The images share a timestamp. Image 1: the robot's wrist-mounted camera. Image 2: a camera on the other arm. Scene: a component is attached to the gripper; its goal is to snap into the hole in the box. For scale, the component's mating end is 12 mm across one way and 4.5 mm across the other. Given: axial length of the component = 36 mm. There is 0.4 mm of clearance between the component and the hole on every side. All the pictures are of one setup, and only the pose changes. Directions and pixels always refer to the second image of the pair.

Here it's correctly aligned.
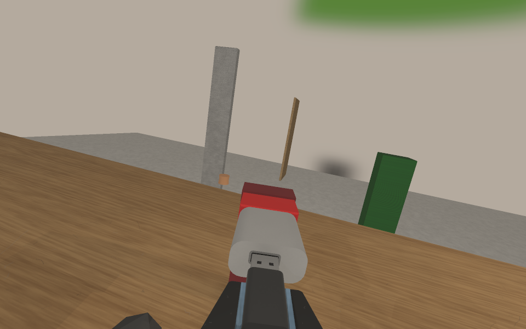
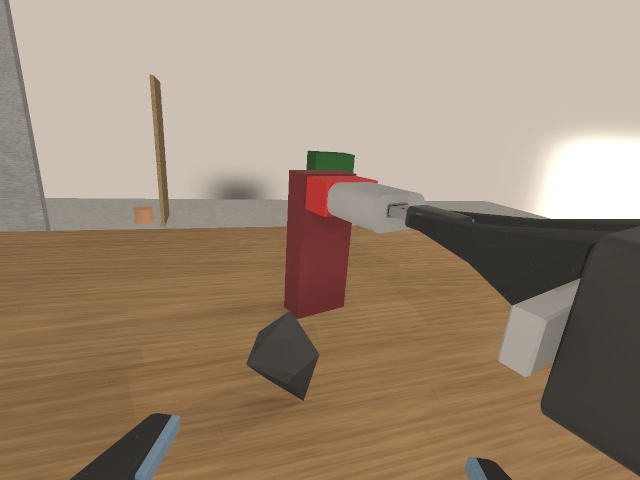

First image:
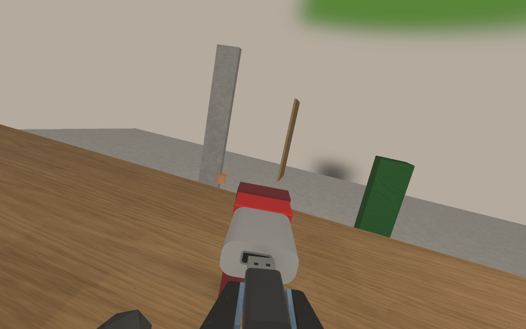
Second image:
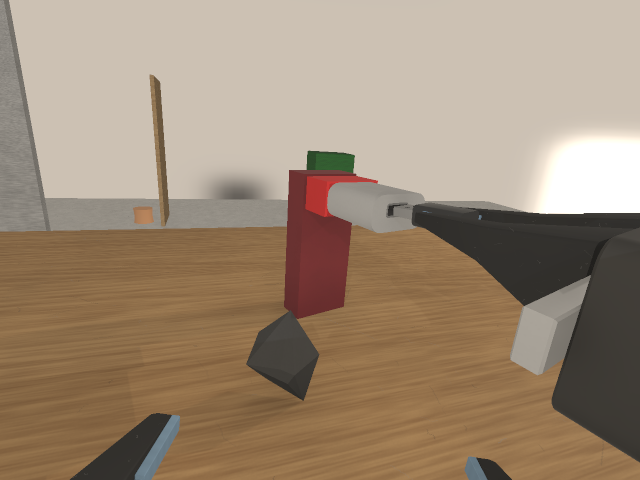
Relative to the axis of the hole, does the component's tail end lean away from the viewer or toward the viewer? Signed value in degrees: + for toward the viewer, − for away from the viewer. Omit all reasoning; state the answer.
-3

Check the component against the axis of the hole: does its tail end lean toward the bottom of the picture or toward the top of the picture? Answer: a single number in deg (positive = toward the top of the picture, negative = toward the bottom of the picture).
4

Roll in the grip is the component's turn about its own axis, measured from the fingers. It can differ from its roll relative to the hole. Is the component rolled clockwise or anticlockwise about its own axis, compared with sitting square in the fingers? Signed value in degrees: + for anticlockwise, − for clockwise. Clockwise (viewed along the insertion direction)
0
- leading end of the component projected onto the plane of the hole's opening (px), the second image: x=400, y=209

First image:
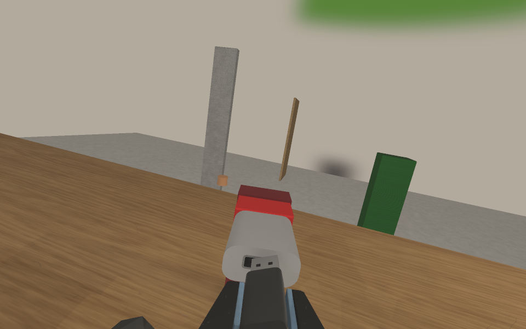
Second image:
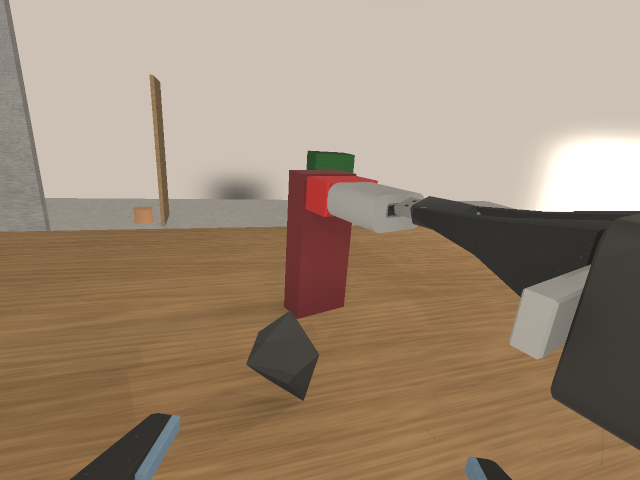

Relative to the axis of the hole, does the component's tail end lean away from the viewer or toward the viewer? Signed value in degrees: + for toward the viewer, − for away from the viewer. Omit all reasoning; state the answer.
2

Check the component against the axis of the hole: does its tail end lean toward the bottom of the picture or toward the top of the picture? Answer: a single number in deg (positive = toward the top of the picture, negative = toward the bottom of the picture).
2

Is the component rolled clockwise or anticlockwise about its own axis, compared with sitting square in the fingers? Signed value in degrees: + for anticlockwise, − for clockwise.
20
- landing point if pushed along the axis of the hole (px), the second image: x=402, y=205
